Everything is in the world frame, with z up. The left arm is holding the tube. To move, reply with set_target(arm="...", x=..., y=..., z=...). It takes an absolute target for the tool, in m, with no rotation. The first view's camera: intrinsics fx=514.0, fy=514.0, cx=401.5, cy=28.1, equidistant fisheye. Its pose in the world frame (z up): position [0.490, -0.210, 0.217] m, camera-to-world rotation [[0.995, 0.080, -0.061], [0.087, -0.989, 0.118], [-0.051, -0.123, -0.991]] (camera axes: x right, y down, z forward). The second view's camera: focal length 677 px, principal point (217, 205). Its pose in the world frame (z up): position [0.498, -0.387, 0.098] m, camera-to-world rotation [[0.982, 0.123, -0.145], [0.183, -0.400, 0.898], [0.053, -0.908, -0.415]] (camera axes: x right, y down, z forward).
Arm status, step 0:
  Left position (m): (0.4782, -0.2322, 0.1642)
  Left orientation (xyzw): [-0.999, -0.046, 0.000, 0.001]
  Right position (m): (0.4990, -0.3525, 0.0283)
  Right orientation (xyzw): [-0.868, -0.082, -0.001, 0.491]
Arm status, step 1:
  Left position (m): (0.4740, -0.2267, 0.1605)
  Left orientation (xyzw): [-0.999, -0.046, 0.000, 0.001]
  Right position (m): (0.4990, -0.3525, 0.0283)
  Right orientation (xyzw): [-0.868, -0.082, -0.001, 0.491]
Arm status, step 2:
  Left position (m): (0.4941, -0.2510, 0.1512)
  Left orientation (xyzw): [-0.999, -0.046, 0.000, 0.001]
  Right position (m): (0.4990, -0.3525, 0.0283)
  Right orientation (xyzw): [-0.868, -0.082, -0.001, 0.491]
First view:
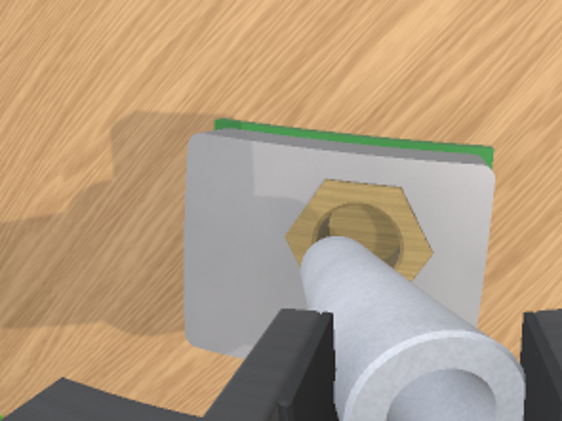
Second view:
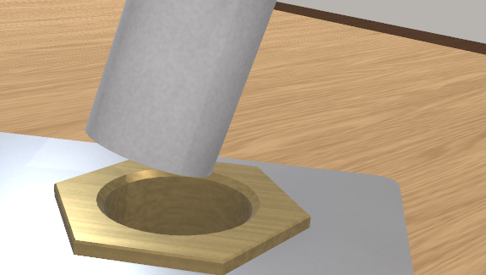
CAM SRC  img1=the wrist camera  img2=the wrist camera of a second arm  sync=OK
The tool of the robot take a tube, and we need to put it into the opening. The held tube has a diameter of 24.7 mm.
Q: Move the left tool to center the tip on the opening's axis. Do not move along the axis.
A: set_target(arm="left", x=0.4986, y=-0.2451, z=0.1512)
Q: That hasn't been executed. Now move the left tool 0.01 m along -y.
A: set_target(arm="left", x=0.4941, y=-0.2610, z=0.1512)
